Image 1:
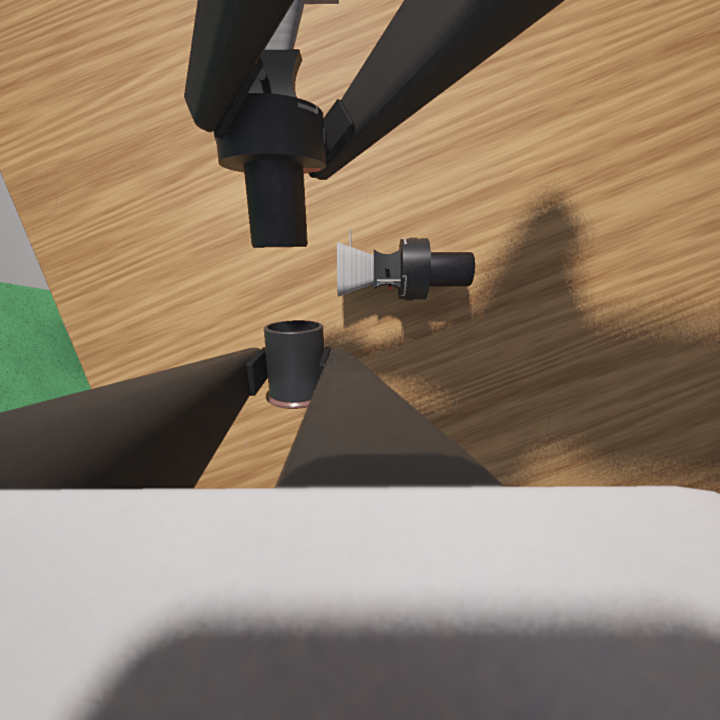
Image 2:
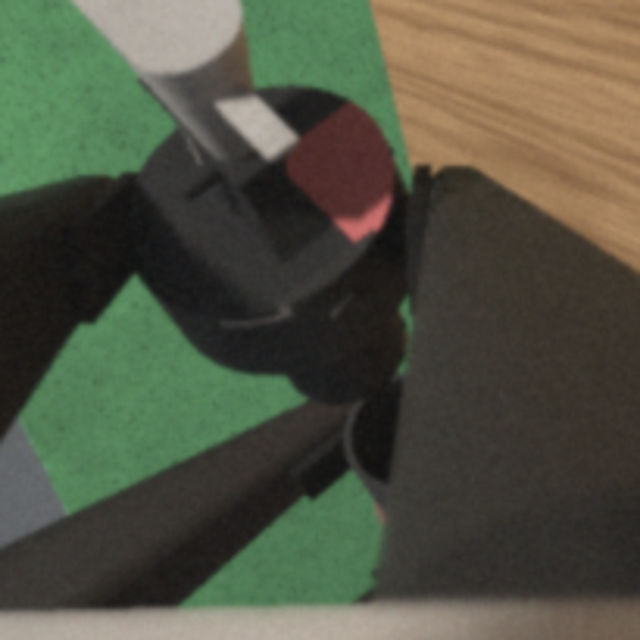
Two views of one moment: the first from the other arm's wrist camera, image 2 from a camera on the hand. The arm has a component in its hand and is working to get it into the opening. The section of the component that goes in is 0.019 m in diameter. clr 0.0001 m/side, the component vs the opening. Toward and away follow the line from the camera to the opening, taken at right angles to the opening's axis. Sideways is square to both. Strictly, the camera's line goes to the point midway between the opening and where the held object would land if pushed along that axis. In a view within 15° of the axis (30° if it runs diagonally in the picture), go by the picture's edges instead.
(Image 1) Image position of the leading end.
(280, 247)
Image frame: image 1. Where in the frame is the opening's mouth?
(293, 325)
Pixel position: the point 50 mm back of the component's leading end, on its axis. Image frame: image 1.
(266, 74)
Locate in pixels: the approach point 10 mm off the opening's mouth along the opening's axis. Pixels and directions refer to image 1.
(292, 298)
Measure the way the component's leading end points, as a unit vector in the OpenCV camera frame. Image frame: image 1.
[0.02, 0.95, 0.30]
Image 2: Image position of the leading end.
(346, 348)
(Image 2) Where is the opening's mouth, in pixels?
(406, 430)
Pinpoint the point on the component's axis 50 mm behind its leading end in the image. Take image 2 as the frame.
(225, 139)
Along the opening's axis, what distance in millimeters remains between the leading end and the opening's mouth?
27.9 mm
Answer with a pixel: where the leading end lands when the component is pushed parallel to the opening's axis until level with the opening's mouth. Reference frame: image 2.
(391, 424)
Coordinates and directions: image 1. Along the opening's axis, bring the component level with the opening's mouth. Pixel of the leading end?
(285, 326)
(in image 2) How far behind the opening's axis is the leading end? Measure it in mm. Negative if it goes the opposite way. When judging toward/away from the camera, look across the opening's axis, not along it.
2.5
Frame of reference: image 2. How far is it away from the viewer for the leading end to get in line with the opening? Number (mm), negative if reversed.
-2.5
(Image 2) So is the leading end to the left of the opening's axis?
Yes
